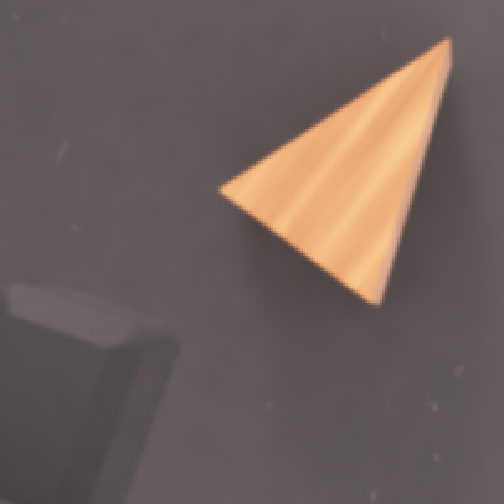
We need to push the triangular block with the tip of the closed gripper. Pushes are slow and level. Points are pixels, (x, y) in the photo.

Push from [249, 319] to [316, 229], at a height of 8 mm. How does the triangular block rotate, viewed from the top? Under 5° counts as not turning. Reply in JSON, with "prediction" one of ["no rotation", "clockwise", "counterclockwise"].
{"prediction": "no rotation"}
